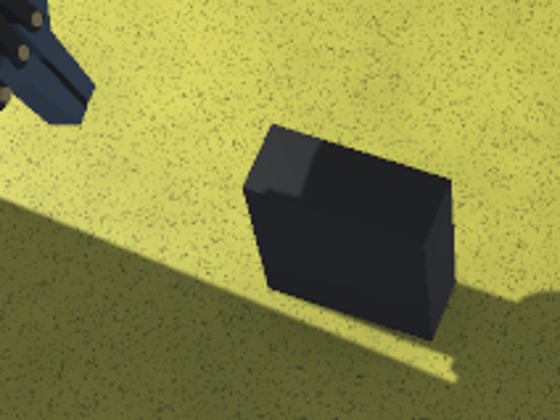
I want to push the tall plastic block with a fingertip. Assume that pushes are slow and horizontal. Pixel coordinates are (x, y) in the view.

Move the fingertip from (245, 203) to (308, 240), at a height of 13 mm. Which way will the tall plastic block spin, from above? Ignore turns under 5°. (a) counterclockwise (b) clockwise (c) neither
c
